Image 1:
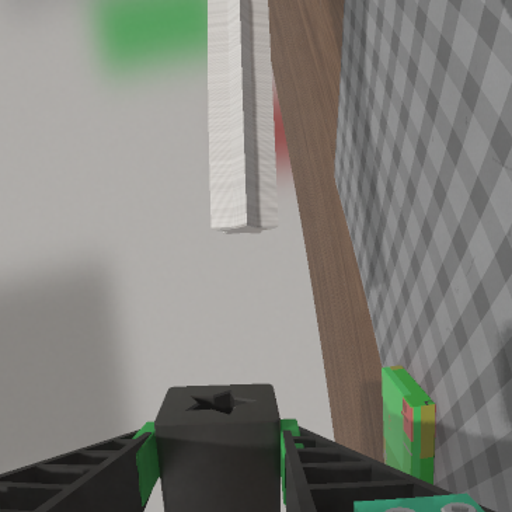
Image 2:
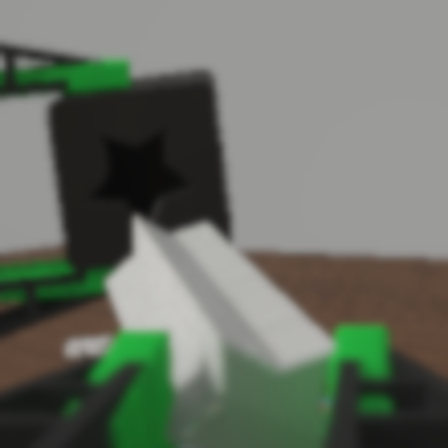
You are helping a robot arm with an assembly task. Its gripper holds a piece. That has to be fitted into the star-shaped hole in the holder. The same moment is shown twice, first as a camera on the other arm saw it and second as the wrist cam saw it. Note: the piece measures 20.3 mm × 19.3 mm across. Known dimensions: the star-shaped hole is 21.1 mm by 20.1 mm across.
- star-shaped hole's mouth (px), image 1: [218, 401]
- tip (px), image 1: [244, 230]
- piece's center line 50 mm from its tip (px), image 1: [239, 83]
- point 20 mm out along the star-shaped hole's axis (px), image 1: [215, 340]
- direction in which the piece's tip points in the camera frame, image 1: [0.04, 0.99, 0.15]
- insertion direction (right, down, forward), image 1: [0.02, 0.96, 0.29]
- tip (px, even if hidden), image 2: [164, 267]
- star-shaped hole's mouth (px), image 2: [139, 177]
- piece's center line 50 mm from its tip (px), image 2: [203, 324]
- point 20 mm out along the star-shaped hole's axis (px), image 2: [133, 190]
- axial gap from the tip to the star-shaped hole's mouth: 53.1 mm
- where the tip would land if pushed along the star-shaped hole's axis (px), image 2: [173, 219]
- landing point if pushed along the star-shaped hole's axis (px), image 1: [248, 394]

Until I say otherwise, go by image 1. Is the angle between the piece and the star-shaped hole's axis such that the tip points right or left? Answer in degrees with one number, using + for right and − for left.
0.5

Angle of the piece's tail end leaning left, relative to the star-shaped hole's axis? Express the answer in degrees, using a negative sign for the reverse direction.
0.5

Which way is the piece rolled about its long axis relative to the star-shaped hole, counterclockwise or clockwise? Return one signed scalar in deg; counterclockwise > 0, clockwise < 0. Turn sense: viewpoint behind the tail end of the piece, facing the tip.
-14.1

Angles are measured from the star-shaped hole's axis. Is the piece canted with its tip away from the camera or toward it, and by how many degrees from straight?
Tip toward the camera, 8.3°

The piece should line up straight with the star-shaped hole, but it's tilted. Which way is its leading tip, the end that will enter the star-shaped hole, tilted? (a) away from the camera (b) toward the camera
b

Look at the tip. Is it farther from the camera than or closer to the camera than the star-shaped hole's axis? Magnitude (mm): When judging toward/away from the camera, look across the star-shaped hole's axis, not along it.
farther, 5.9 mm

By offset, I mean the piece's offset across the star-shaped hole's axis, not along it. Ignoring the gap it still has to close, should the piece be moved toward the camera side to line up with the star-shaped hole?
Yes

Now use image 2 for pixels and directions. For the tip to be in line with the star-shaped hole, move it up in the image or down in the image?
up

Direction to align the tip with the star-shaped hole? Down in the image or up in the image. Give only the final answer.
up

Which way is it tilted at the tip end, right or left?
left

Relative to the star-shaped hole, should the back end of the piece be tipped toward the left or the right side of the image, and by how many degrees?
Toward the left side, 8.2 degrees
